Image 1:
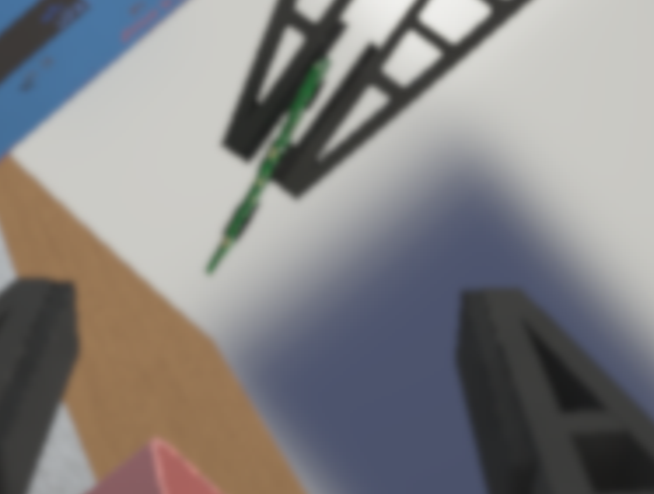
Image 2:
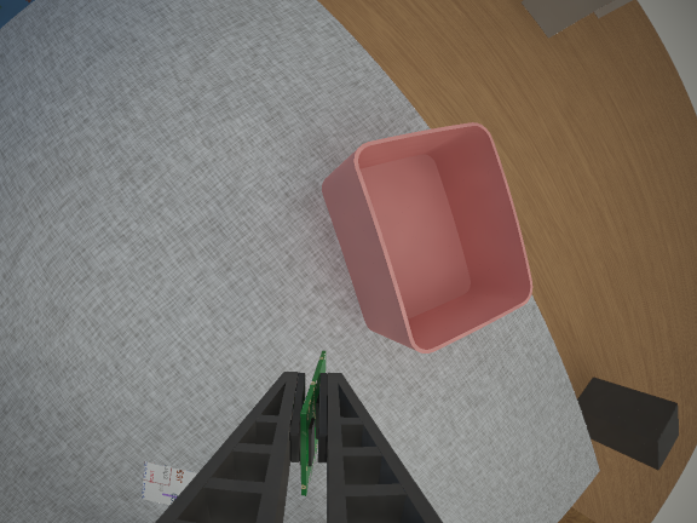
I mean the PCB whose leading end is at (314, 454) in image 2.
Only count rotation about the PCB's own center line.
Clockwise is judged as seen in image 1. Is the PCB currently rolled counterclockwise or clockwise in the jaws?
Counterclockwise
